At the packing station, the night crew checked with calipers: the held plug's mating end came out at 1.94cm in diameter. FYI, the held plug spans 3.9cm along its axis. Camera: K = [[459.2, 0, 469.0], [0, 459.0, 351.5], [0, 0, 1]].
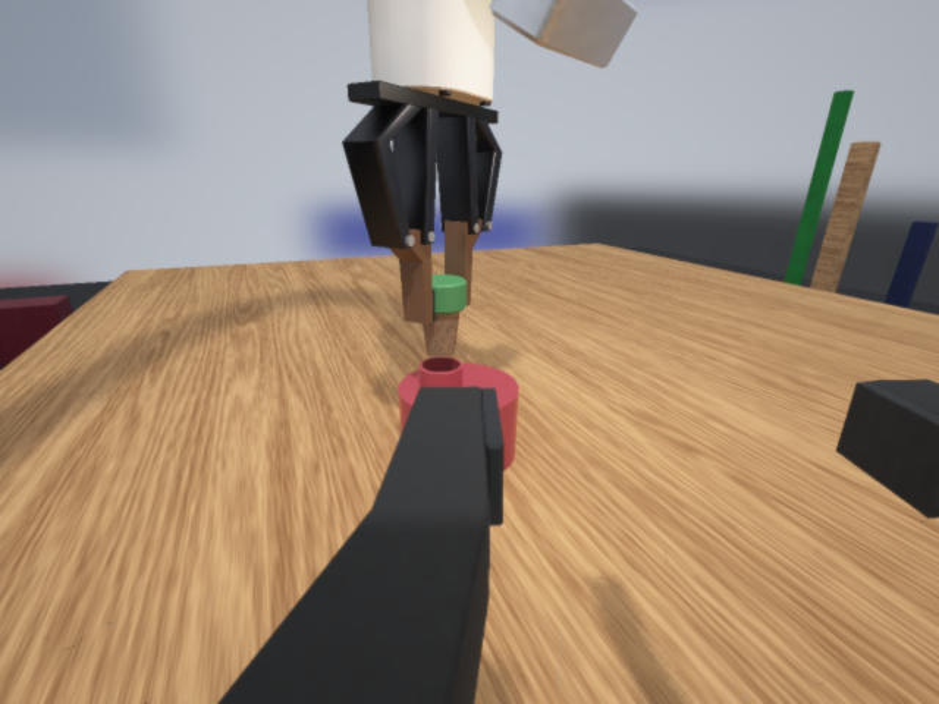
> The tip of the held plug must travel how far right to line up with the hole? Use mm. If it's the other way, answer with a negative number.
0
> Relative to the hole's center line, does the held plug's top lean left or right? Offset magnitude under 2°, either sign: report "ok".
ok
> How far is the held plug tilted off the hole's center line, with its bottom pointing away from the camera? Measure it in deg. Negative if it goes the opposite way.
0
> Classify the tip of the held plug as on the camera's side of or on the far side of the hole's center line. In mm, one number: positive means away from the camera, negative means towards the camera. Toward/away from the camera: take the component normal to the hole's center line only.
0
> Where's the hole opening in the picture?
(440, 364)
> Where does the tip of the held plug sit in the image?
(440, 351)
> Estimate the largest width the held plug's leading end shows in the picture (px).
28
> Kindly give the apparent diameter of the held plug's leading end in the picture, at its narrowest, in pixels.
10
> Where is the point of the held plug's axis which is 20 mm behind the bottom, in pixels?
(440, 315)
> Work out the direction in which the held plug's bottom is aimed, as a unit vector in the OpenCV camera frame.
[-0.01, 0.93, 0.36]
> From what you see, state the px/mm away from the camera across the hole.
0.7
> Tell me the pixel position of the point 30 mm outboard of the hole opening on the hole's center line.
(440, 310)
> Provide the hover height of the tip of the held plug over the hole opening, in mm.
7
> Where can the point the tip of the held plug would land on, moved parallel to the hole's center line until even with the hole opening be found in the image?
(441, 364)
